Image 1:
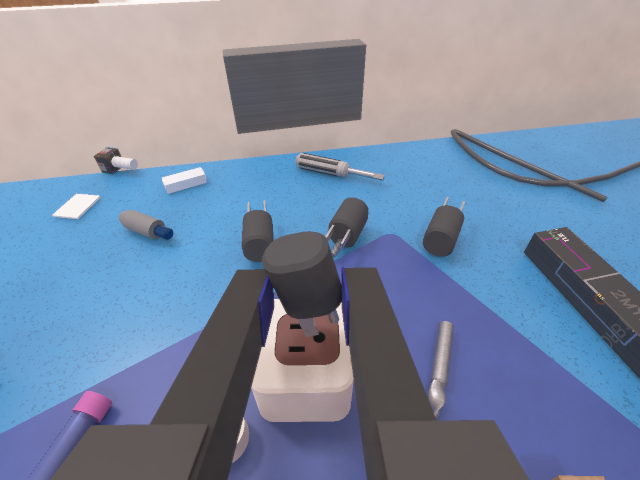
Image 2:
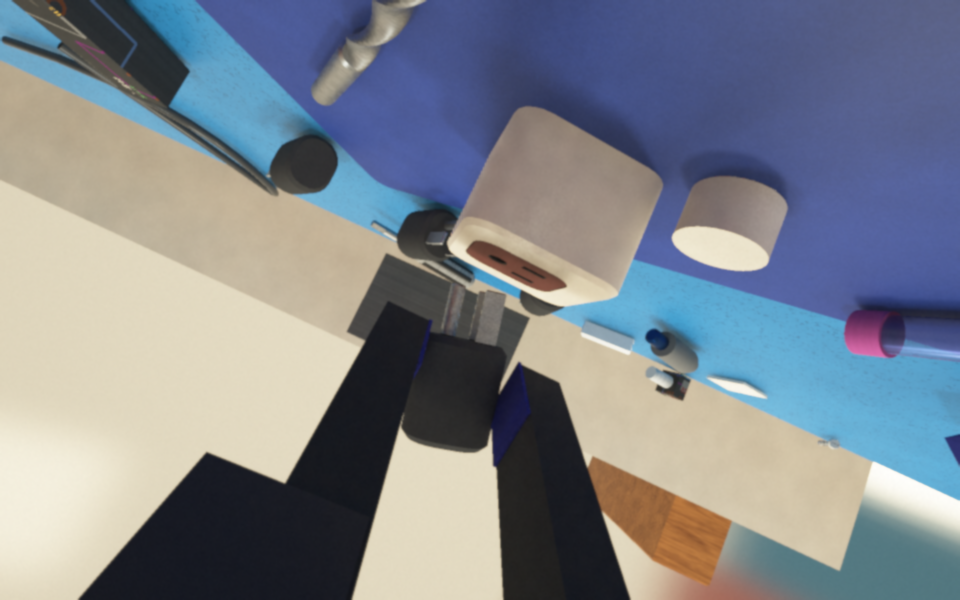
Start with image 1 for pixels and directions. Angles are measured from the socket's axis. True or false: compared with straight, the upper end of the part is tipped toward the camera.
False

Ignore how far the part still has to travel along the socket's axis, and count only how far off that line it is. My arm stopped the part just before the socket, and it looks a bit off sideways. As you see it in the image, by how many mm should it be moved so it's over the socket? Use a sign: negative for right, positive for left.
+8 mm

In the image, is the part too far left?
No

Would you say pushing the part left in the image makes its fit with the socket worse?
No

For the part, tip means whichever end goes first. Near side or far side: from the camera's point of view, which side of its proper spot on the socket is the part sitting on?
Far side

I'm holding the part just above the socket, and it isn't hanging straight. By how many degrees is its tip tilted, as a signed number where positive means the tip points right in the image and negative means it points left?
13°

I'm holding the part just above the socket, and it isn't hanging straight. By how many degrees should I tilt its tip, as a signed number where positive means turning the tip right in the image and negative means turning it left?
-13°
